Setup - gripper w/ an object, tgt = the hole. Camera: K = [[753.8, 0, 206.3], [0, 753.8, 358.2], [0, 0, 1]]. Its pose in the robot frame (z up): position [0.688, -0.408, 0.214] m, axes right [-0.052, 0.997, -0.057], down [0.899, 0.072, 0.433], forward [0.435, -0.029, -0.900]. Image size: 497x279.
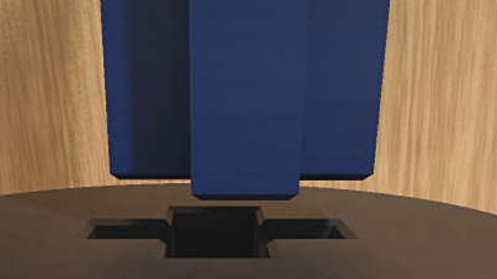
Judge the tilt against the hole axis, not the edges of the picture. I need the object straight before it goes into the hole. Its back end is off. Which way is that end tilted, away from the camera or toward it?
Toward the camera.
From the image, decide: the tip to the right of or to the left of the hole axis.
right
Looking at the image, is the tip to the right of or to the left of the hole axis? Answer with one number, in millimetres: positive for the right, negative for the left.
4
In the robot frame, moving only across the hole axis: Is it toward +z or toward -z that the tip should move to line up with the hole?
+z
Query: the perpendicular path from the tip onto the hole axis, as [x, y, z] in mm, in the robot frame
[-0.2, -3.5, 4.5]
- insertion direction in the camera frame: [0.00, 0.94, 0.35]
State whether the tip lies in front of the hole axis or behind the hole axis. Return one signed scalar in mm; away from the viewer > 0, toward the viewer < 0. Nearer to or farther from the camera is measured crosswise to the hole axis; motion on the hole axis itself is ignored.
4
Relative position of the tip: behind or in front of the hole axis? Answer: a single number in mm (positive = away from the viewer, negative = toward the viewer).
4
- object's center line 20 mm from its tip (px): (242, 31)
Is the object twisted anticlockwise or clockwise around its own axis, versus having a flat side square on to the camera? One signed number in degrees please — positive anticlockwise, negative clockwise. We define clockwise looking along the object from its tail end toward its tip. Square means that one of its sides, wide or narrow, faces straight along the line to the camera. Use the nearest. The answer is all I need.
2.2
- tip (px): (239, 171)
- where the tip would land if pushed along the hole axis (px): (238, 222)
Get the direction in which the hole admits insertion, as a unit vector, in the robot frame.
[0.99, 0.06, 0.09]
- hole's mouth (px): (215, 228)
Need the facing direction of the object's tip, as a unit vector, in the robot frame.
[1.00, 0.05, 0.00]
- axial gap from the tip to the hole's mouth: 8 mm
